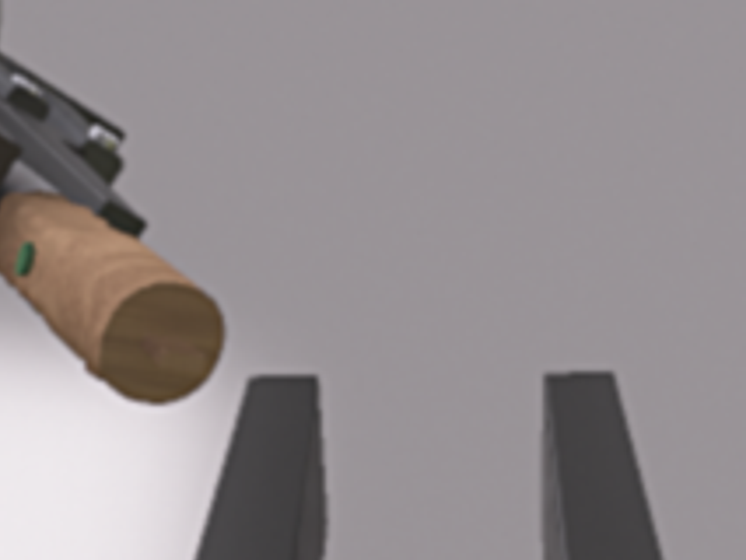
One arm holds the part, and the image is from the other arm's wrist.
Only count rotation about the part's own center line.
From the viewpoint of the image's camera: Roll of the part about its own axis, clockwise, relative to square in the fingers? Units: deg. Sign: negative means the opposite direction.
-16.9

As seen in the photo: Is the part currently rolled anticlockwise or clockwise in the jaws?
Anticlockwise
